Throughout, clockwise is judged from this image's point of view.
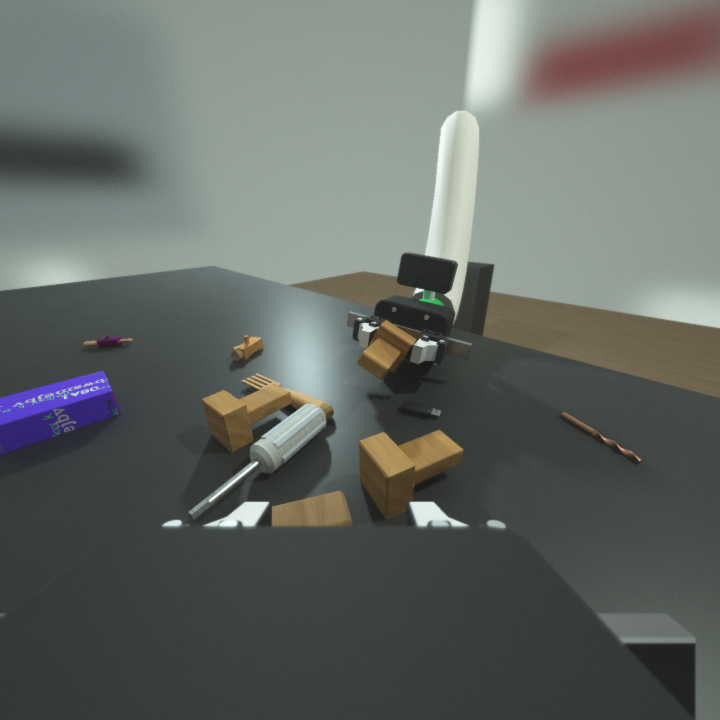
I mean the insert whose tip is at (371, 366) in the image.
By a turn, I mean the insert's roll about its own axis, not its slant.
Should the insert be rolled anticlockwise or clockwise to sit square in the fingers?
Anticlockwise

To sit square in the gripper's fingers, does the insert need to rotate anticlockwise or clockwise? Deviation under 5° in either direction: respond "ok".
Anticlockwise

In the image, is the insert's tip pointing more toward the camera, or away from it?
Toward
